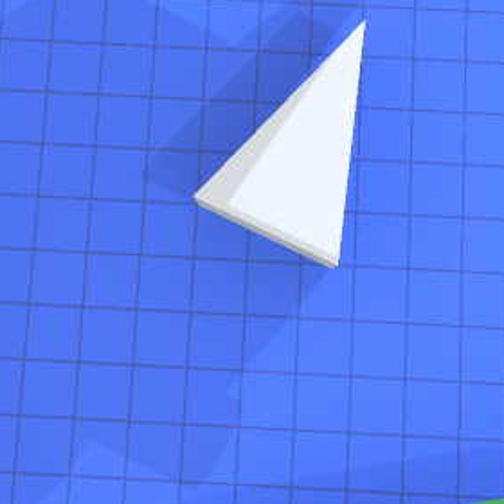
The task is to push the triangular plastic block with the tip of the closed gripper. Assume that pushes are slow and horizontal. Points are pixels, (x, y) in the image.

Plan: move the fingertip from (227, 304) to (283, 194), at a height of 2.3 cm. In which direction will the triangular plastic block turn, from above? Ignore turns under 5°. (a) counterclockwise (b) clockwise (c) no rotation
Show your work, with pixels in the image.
In the image, it goes mostly up.
The center of mass is at (297, 165).
The push's line passes through the center of mass.
Pushing up, through the center of mass, slides it with almost no turn.
Answer: c
